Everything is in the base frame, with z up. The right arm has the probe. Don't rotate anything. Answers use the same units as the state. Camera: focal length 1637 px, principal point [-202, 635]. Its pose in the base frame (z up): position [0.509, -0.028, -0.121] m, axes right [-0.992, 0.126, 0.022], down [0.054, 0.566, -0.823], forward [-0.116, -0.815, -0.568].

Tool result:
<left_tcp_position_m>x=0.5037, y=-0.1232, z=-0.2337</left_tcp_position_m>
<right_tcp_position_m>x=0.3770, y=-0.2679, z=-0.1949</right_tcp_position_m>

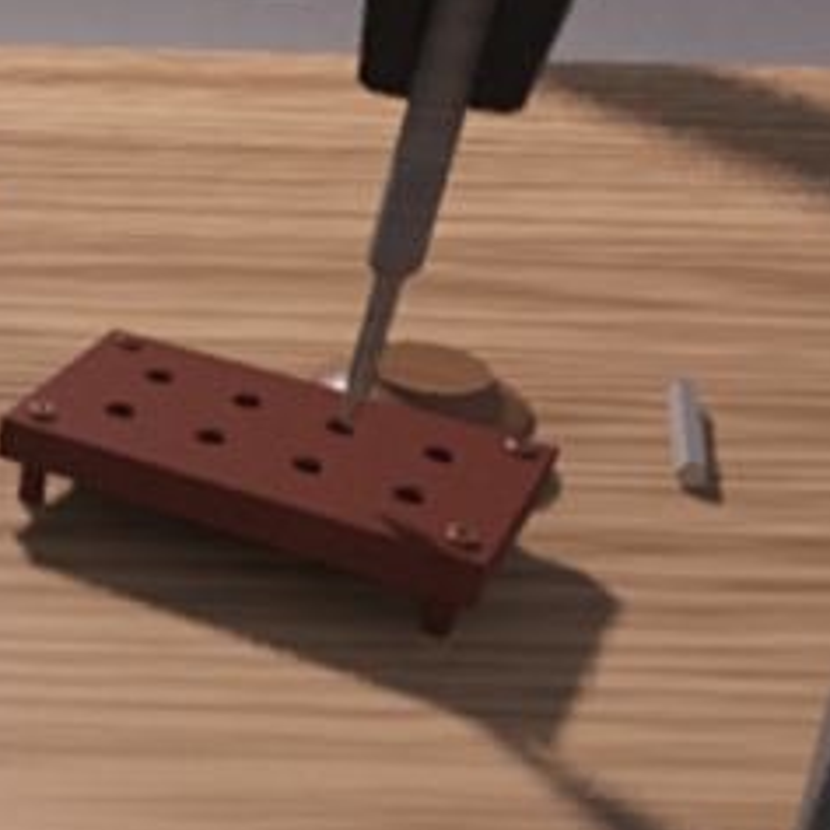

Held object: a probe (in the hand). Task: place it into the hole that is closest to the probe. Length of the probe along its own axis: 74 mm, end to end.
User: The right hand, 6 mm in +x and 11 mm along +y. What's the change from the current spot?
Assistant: x=0.0060, y=0.0110, z=0.0000
